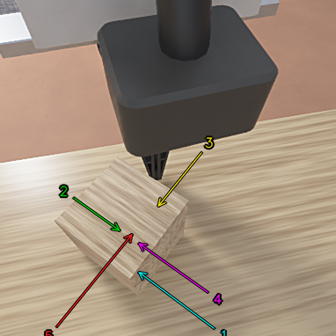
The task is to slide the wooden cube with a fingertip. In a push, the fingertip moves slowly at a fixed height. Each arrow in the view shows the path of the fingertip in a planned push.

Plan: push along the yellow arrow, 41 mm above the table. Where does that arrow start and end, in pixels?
From (201, 152) to (158, 205)

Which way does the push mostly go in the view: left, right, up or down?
down

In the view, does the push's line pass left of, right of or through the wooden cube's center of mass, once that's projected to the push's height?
Right of it

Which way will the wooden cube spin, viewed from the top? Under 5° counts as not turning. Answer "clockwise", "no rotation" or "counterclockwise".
clockwise
